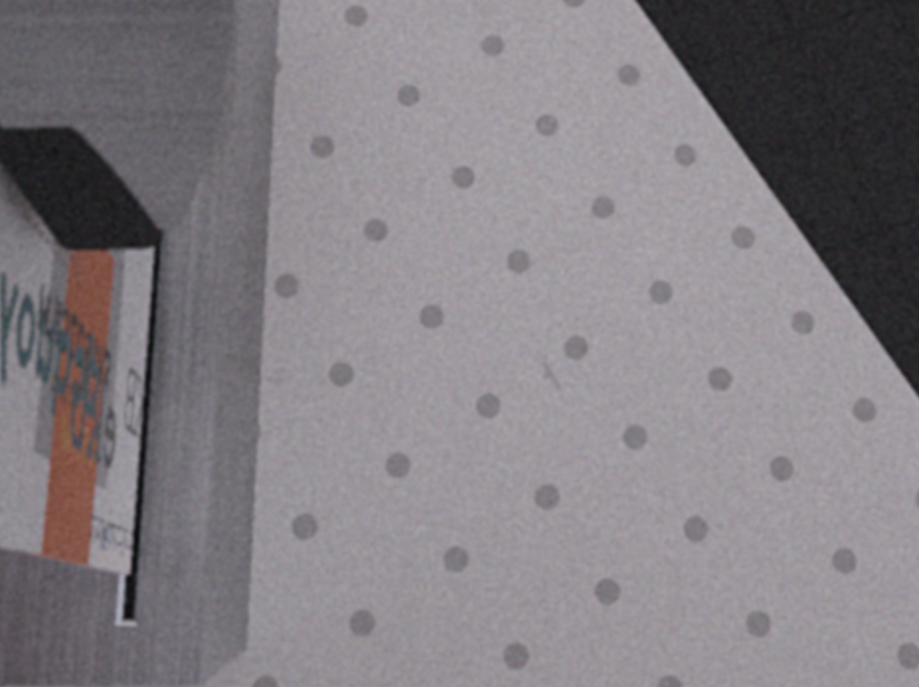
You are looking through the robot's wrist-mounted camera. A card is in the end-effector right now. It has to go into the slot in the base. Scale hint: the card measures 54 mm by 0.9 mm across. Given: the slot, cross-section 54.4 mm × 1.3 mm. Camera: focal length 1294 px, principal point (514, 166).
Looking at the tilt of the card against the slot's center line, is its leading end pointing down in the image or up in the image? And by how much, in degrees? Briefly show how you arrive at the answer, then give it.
Leading end at (144, 319)
20 mm back along its center line: (110, 272)
If it were straight, that would be at (100, 289)
The difference has a component of 17.0 px up in the image
At about 10.32 px/mm, that's 17.0 / 10.32 = 1.6 mm
Its tail end leans asin(1.6 / 20) = 5° that way, so its leading end points down in the image
=> 5° down
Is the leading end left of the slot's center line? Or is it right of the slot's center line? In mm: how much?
0.4 mm right
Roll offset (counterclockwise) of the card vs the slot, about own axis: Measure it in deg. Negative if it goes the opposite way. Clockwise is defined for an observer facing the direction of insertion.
1
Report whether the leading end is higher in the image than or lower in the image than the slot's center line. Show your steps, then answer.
Leading end at (144, 319), slot at (145, 366)
Gap along the axis ≈ 3.9 mm
Pushed straight in, it lands at (152, 324)
Its miss has a component of 42.0 px up in the image
Scale that way ≈ 8.86 px/mm
Offset = 42.0 / 8.86 = 4.7 mm
=> higher
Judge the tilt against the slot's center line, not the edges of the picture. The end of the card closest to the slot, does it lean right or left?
It leans left.
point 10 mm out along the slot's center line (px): (125, 355)
